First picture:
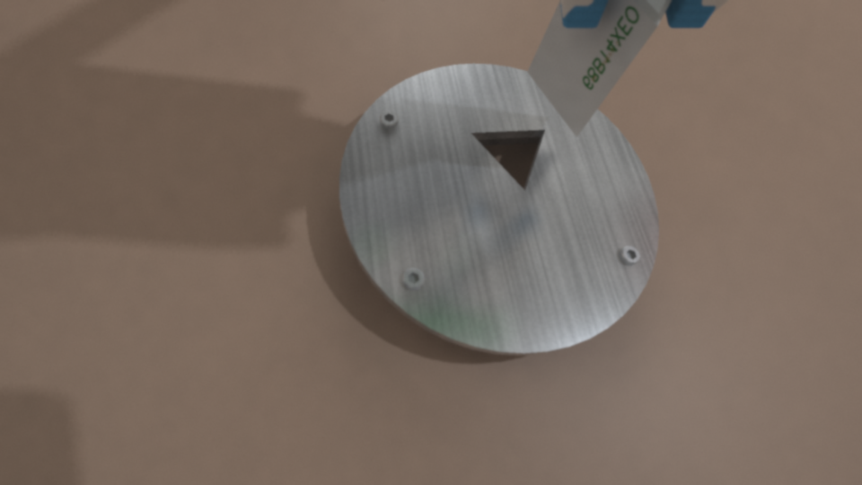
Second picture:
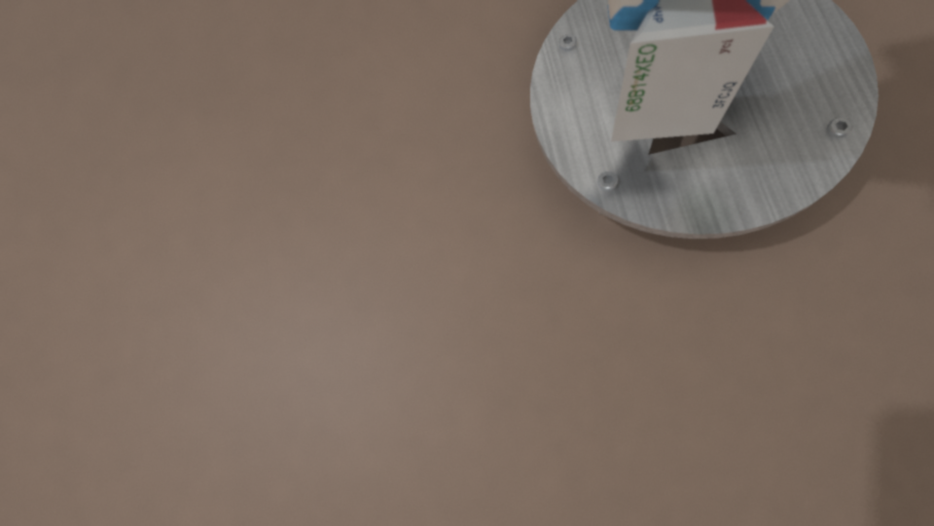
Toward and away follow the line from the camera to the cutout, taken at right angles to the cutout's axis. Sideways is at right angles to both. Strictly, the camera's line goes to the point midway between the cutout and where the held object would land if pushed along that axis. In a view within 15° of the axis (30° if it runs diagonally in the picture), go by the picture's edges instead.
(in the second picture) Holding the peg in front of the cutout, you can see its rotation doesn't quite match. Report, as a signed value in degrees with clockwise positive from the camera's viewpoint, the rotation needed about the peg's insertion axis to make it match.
-10 degrees
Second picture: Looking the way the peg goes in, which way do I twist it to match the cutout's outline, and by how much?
Counterclockwise, 10°
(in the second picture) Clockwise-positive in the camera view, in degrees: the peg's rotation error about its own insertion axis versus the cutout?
10°
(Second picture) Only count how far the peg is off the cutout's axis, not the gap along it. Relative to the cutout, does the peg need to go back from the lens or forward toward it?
Back from the lens, 11.2 mm.
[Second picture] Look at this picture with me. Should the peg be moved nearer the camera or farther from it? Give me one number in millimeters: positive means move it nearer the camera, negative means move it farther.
-11.2 mm
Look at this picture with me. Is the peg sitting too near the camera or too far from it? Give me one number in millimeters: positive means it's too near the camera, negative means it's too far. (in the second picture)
+11.2 mm
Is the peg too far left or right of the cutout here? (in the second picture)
left
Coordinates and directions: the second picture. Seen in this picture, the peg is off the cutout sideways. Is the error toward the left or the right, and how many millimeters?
Toward the left, 7.4 mm
